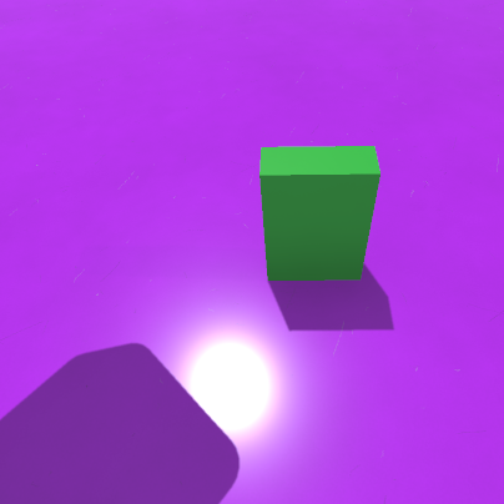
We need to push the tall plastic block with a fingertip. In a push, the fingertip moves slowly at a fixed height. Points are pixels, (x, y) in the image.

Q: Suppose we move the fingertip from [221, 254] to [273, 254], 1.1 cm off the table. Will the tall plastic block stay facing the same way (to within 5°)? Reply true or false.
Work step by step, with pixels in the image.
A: In the image, it goes mostly right.
The center of mass is at [315, 220]. Projected to the push's height, it's at [314, 252].
The push's line passes through the center of mass.
Pushing right, through the center of mass, slides it with almost no turn.
Answer: true
